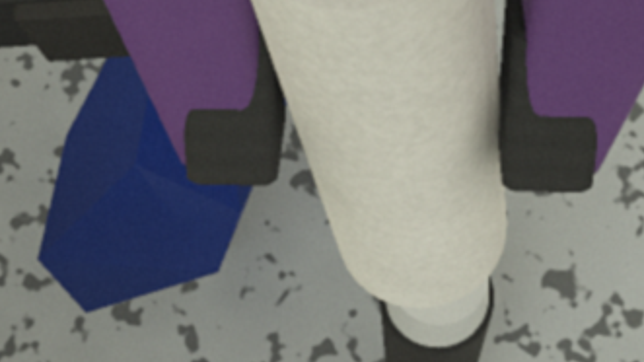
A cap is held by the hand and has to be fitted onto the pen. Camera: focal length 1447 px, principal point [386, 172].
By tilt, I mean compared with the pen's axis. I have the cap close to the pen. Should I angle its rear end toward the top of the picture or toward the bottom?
Bottom
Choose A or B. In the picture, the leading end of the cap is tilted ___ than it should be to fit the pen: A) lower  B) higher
A
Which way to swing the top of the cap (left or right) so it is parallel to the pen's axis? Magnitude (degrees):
4.7° right
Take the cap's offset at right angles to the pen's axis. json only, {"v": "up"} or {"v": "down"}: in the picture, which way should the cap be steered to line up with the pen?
{"v": "up"}
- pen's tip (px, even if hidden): [440, 261]
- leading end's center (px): [421, 228]
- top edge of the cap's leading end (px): [421, 151]
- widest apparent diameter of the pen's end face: 34 px
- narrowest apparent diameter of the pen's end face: 33 px
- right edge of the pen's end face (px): [457, 261]
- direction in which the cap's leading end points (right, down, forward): [0.09, 0.40, 0.91]
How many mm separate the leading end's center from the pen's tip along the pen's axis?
Can't tell exactly from nearly end-on: about 27 to 46 mm. A look from the side would settle it.
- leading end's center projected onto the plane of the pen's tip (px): [419, 290]
